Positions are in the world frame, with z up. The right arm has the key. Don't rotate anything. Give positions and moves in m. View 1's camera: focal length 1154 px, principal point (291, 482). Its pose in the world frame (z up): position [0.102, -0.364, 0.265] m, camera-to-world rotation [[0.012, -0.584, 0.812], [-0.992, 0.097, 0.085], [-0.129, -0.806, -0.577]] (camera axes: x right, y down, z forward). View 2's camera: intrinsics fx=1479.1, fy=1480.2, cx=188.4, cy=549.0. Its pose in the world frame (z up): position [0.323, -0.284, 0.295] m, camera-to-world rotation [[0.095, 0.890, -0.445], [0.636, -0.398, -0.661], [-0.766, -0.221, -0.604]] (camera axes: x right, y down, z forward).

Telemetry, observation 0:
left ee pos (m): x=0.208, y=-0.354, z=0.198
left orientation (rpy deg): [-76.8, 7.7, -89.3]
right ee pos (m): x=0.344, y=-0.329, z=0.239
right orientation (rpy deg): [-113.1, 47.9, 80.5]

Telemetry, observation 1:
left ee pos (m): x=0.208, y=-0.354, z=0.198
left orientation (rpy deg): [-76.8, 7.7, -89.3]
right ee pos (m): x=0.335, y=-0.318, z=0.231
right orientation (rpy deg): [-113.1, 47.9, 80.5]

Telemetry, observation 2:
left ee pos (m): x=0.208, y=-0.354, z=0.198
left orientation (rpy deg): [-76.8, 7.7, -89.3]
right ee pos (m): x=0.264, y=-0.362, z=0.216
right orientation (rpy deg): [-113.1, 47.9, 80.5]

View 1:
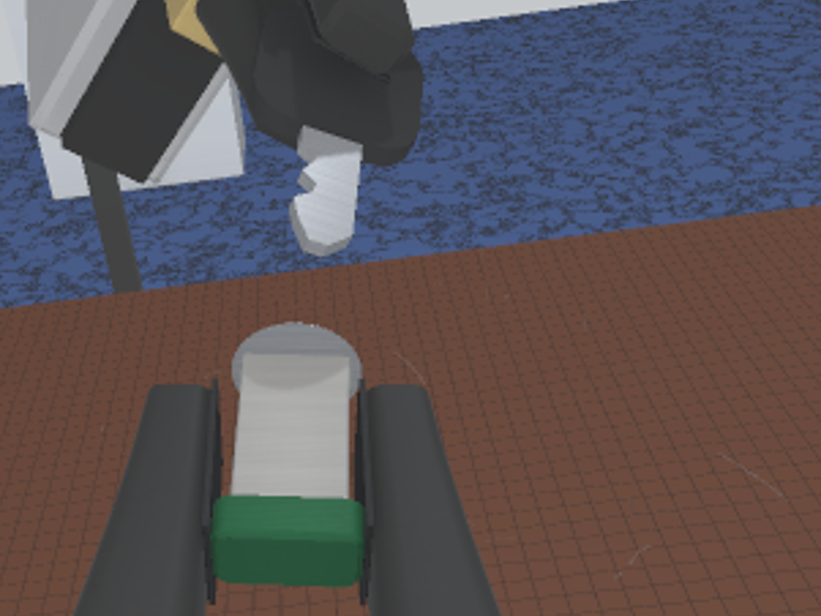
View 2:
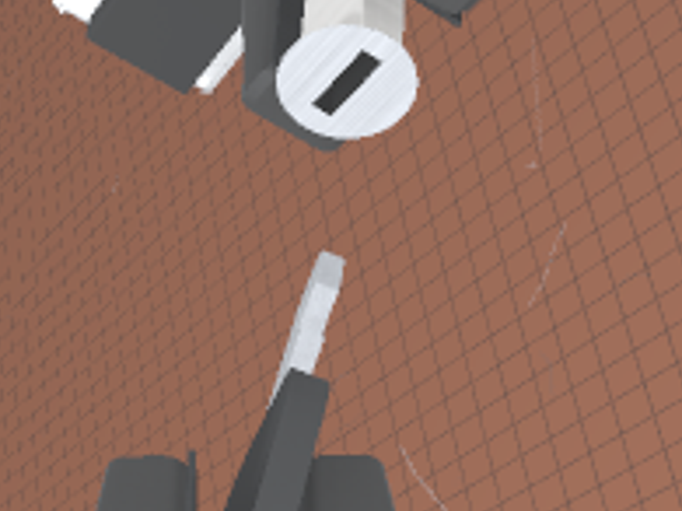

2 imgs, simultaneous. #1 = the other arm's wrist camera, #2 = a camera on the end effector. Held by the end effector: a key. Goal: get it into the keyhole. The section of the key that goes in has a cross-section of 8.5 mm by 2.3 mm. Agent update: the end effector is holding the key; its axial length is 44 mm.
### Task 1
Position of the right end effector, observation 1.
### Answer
x=0.335, y=-0.318, z=0.231
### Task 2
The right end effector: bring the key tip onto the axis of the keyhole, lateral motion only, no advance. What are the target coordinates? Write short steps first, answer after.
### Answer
Now at x=0.264, y=-0.362, z=0.216
Move by x=0.000, y=0.001, z=0.001
x: 0.264 + 0.000 = 0.264
y: -0.362 + 0.001 = -0.361
z: 0.216 + 0.001 = 0.217
Answer: x=0.264, y=-0.361, z=0.217
